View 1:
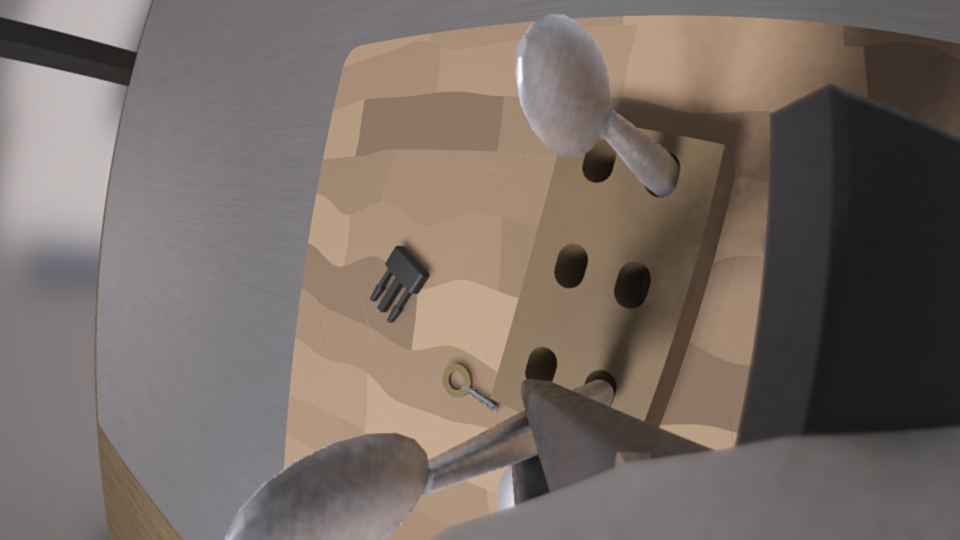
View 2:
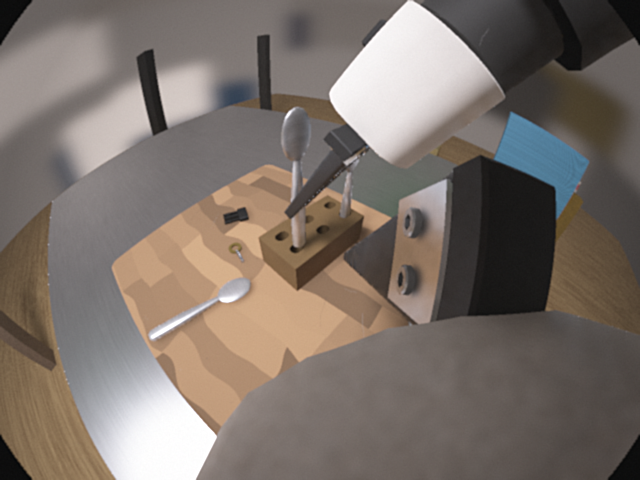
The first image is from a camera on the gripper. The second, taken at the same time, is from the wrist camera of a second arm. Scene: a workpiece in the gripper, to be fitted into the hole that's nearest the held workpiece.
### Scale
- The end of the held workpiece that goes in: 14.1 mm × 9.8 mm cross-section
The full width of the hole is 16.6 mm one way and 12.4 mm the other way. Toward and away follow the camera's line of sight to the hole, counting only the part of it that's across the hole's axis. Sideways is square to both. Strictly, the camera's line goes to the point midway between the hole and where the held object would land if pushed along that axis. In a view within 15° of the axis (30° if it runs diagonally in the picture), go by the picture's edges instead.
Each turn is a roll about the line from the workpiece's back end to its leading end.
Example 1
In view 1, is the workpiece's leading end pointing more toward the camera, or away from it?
Away
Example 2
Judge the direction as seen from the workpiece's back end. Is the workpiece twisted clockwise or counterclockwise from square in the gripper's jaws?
Clockwise
